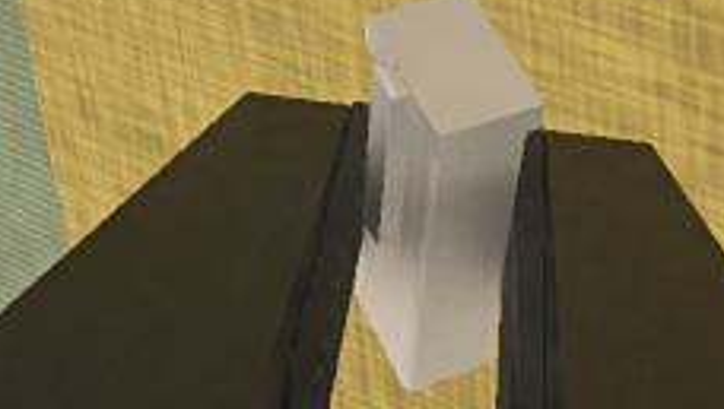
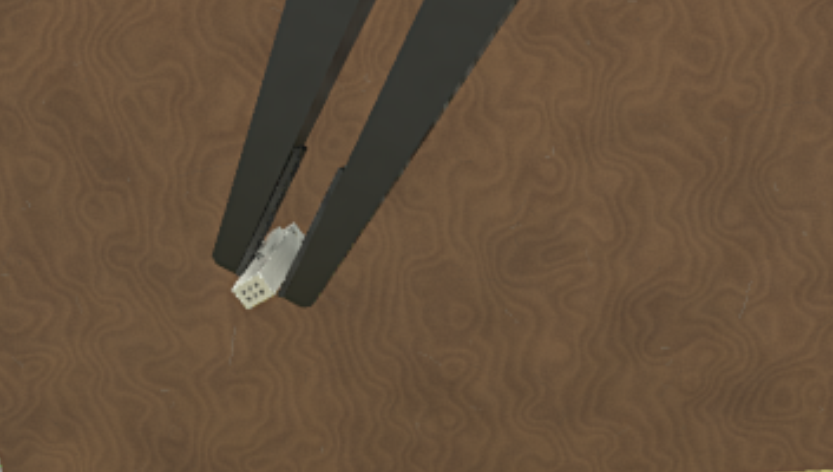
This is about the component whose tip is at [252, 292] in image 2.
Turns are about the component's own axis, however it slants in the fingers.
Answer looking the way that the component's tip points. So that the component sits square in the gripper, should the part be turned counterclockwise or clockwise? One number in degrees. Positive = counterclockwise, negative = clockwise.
-31
